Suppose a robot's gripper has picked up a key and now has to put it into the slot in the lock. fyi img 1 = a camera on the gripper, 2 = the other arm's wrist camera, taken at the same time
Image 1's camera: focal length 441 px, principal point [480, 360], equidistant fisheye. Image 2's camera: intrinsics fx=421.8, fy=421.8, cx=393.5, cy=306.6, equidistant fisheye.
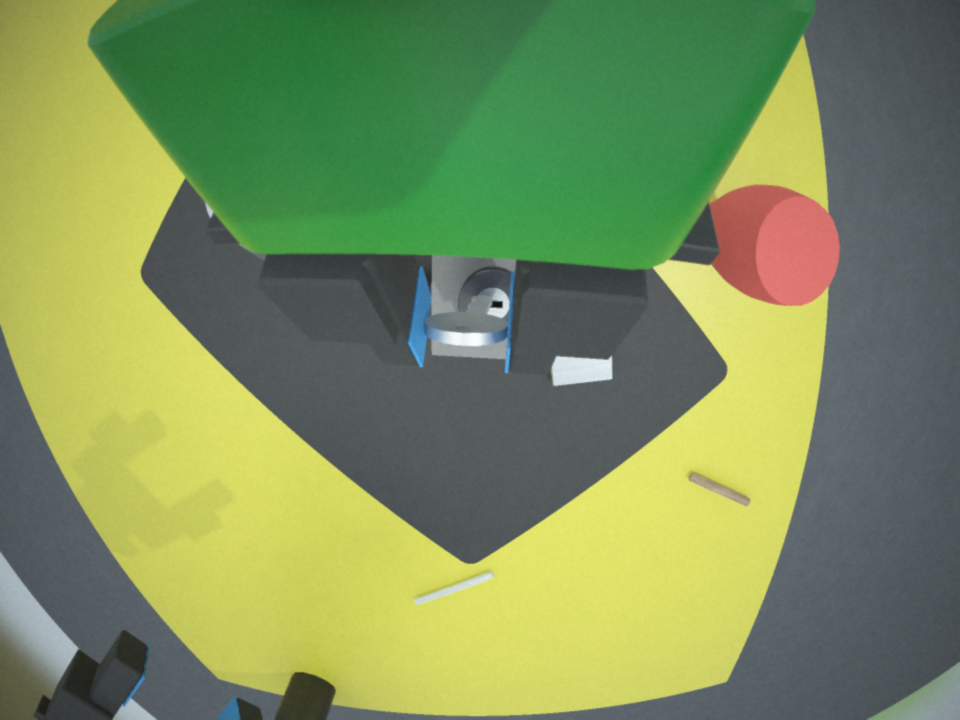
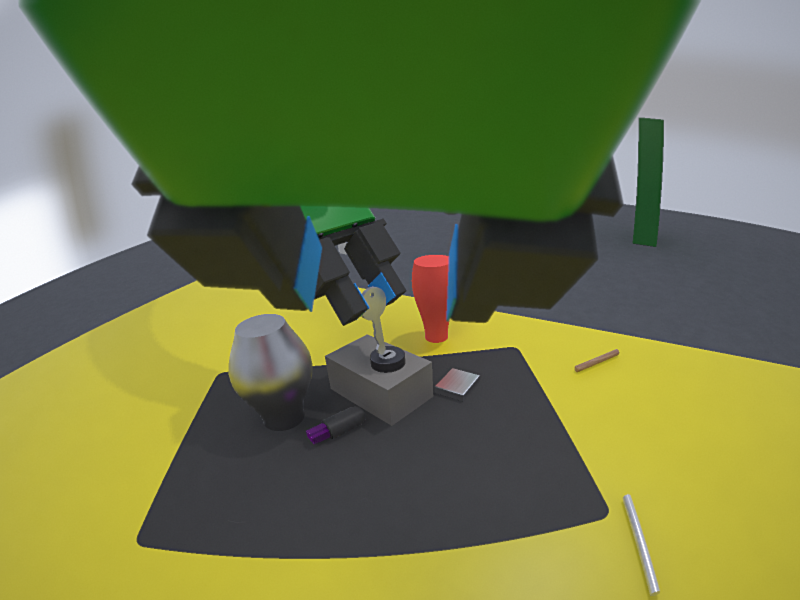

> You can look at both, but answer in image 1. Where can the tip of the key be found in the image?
[483, 298]
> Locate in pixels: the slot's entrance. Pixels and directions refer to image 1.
[492, 304]
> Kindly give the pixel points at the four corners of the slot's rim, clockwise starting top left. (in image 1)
[482, 299], [503, 301], [502, 308], [481, 307]
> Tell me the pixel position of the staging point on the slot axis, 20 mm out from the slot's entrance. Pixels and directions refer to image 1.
[490, 317]
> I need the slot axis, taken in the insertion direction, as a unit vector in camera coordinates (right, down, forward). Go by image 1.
[0.07, -0.37, 0.93]
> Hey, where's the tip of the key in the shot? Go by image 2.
[381, 353]
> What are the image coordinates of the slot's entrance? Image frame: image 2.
[387, 354]
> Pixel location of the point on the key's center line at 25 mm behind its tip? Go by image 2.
[376, 327]
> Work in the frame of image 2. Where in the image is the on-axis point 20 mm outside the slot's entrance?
[385, 332]
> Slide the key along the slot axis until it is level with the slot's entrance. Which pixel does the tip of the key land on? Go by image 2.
[381, 355]
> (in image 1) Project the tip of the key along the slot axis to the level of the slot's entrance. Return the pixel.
[483, 297]
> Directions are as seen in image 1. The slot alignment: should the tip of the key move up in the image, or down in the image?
Down
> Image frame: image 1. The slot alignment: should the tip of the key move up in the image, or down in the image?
Down
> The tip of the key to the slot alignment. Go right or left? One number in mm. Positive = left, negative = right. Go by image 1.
-3.8
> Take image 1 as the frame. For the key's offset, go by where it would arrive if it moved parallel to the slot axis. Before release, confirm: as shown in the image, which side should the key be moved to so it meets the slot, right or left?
Right
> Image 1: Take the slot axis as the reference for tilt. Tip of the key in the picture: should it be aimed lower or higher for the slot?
higher
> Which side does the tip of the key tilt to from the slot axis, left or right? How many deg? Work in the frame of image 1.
2.8° right
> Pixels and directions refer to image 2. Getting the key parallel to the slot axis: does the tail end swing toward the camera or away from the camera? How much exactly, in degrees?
0.1° away
